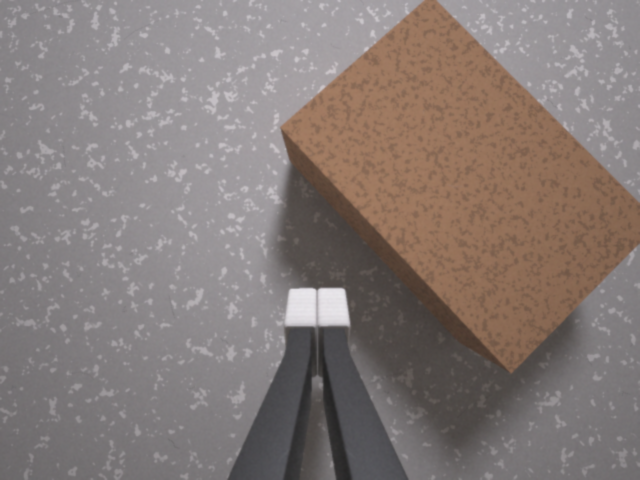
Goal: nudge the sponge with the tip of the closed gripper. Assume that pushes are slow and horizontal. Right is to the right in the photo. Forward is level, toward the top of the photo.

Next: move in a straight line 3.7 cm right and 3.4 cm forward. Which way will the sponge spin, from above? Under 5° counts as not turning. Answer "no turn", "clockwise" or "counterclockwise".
no turn

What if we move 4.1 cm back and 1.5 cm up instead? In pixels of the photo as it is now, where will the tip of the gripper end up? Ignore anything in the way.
[317, 478]
